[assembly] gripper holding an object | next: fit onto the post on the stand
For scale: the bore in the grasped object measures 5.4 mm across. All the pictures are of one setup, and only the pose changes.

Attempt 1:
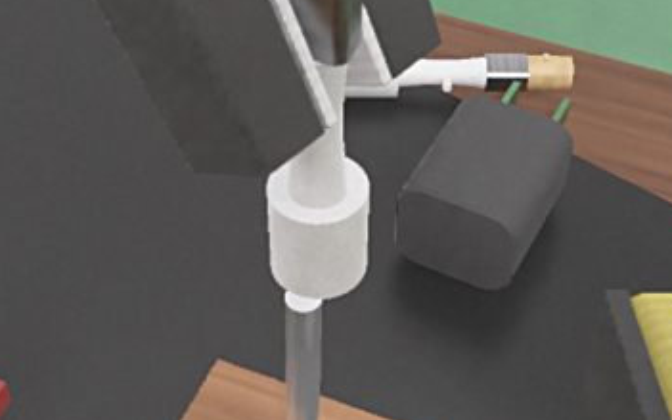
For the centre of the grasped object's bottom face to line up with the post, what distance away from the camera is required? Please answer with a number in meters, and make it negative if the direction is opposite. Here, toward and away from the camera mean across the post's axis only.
0.0018
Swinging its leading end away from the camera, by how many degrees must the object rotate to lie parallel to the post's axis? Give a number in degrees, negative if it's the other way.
0
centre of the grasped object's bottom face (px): [318, 264]
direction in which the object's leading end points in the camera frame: [0.02, 0.63, 0.78]

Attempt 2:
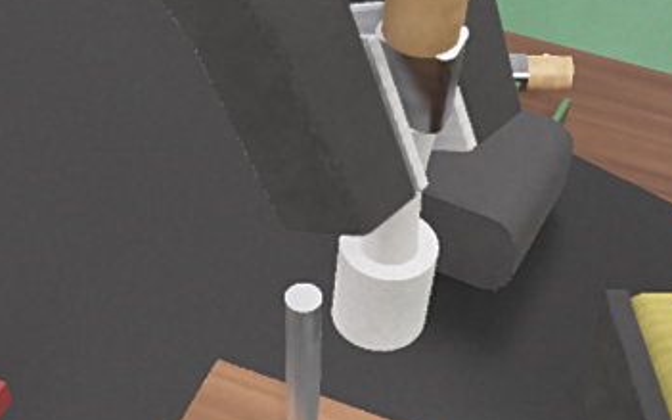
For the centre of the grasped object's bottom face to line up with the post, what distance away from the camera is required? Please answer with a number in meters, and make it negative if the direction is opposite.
0.0034
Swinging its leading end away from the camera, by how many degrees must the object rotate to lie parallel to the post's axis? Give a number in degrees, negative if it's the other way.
1
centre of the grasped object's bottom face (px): [378, 315]
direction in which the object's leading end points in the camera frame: [-0.05, 0.64, 0.77]

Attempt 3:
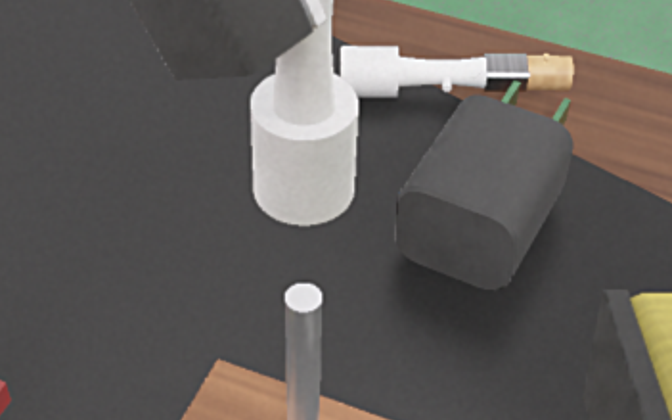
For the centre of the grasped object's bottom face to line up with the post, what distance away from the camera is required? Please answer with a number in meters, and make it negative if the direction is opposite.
0.0000
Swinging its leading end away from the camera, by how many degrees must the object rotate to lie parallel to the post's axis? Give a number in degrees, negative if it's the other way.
0
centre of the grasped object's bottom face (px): [303, 190]
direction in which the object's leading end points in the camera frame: [0.00, 0.63, 0.78]

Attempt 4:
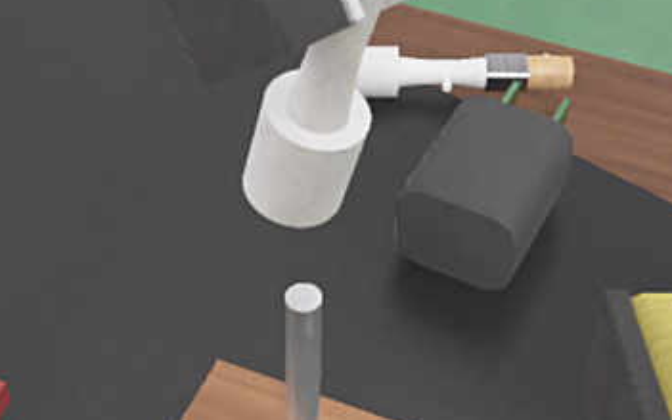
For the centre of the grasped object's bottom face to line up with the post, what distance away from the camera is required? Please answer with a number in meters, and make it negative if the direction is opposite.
0.0011
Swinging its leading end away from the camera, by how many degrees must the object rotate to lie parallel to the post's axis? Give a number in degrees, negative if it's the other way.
-5
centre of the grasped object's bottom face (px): [292, 188]
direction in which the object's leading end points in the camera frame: [-0.21, 0.55, 0.81]

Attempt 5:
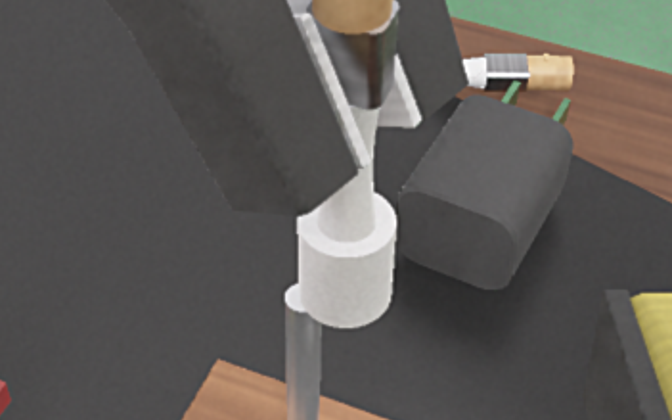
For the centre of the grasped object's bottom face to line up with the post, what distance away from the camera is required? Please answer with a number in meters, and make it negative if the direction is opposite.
0.0010
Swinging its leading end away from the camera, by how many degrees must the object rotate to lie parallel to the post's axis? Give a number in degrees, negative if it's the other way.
0
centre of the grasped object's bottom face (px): [345, 293]
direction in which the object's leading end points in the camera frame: [0.01, 0.63, 0.78]

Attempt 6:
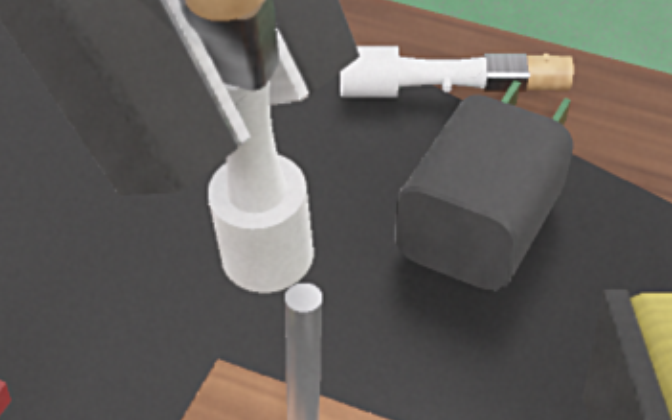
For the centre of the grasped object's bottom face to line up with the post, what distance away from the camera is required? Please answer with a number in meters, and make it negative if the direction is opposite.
-0.0035
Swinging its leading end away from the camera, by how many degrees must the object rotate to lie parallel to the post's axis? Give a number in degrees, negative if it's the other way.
-5
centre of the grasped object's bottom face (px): [267, 256]
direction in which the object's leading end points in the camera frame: [0.08, 0.55, 0.83]

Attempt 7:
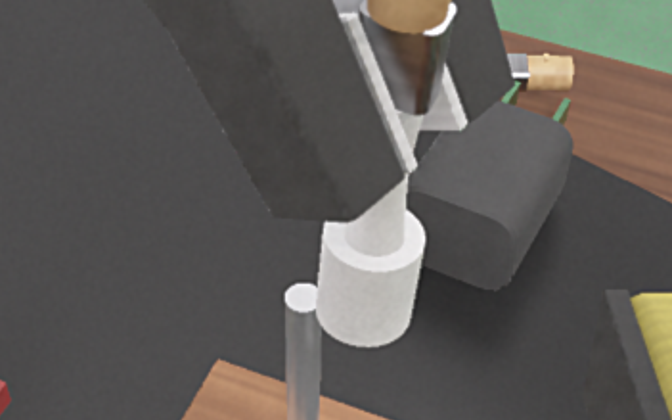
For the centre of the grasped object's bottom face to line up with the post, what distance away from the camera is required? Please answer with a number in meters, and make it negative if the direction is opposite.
0.0065
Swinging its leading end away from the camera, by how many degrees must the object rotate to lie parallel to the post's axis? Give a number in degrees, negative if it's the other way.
3
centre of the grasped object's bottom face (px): [362, 311]
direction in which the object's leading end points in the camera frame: [-0.06, 0.66, 0.75]

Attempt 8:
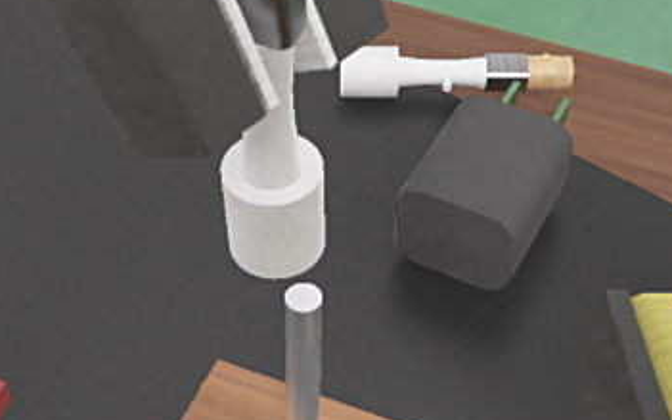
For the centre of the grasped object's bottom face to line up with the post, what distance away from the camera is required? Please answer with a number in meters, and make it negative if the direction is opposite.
-0.0005
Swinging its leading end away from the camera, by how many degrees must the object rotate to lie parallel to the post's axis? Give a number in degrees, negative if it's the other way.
-2
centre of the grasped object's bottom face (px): [277, 243]
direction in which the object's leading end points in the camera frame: [0.03, 0.60, 0.80]
